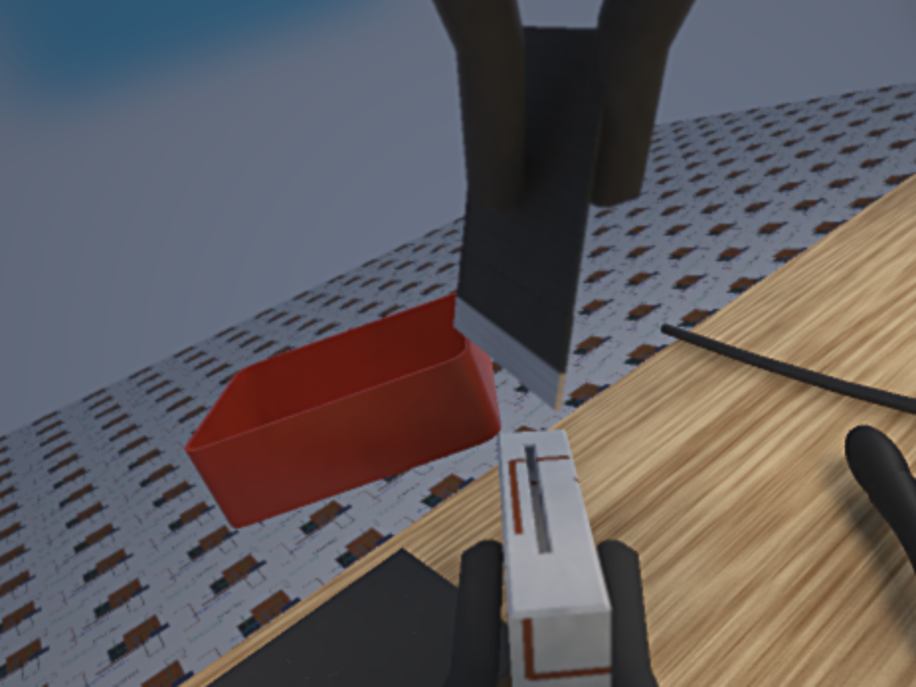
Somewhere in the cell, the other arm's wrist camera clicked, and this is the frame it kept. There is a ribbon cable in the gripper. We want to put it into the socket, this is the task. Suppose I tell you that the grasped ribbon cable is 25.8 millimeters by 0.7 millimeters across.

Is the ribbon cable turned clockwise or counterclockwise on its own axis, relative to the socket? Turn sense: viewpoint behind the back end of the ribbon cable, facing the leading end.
Counterclockwise
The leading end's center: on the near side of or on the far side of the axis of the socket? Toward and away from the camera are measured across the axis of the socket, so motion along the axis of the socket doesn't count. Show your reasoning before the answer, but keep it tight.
Leading end at (501, 363), socket at (535, 492)
Gap along the axis ≈ 21.8 mm
Pushed straight in, it lands at (510, 524)
Its miss has a component of 30.4 px to the near side
Scale that way ≈ 4.26 px/mm
Offset = 30.4 / 4.26 = 7.1 mm
Final answer: Near side
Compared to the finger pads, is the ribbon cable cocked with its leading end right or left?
Left
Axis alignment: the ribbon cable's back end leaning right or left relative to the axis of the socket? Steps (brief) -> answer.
Leading end at (501, 363)
30 mm back along its center line: (532, 84)
If it were straight, that would be at (485, 81)
The difference has a component of 47.3 px right
At about 10.11 px/mm, that's 47.3 / 10.11 = 4.7 mm
Its back end leans asin(4.7 / 30) = 9° that way, so its leading end points left
Final answer: Right
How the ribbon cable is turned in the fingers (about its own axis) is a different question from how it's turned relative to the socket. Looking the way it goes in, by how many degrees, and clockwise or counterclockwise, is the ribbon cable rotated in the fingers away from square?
It's rotated 24° counterclockwise away from square.
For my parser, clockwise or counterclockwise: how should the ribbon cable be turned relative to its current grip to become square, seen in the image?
clockwise
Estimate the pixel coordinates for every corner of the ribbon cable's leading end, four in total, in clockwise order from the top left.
(455, 327), (460, 327), (558, 408), (552, 409)
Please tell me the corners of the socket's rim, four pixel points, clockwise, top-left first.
(524, 445), (534, 444), (551, 551), (538, 552)
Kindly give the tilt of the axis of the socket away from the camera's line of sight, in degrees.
58°
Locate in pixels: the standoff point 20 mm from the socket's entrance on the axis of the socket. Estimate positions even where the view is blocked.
(530, 354)
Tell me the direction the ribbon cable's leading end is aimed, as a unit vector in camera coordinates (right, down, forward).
[-0.13, 0.92, 0.37]
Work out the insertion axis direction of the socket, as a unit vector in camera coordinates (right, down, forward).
[0.03, 0.92, 0.40]
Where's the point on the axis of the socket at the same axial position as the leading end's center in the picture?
(529, 340)
